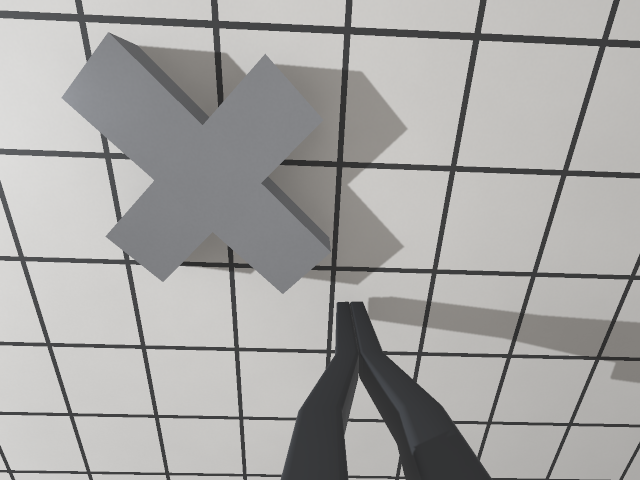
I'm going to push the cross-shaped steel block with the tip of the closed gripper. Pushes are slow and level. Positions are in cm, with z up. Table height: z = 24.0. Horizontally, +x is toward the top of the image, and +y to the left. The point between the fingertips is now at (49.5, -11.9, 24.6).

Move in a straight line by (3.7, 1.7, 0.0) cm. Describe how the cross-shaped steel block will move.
It slides, and turns counterclockwise by about 15° (seen from above).

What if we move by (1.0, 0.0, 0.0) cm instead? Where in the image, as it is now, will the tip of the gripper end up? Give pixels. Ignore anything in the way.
(350, 288)

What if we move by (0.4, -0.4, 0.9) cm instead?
(365, 319)
